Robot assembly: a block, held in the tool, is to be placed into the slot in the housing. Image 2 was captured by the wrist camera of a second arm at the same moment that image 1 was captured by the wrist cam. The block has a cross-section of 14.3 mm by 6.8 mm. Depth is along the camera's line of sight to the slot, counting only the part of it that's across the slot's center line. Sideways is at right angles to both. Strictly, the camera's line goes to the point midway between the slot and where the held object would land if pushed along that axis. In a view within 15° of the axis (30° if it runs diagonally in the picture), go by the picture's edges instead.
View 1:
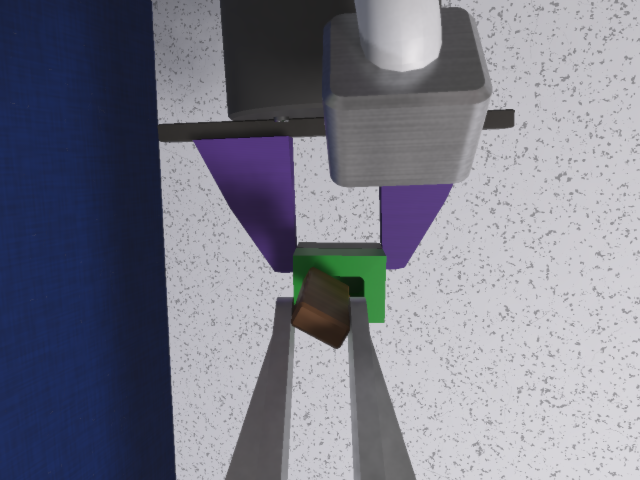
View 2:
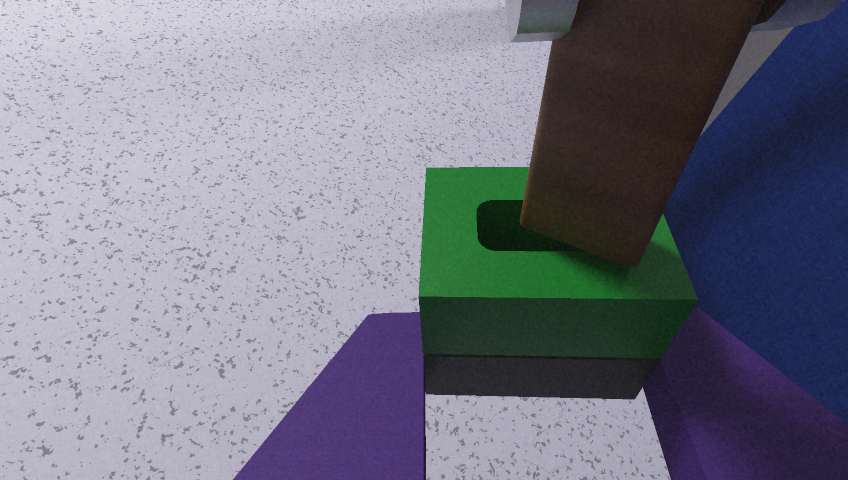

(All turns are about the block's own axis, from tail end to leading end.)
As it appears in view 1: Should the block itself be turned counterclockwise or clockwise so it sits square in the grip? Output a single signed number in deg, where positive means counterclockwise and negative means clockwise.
28
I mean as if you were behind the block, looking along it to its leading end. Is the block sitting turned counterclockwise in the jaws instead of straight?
No
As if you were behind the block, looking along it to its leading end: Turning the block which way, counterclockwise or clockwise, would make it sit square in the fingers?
Counterclockwise
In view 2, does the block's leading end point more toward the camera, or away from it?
Away
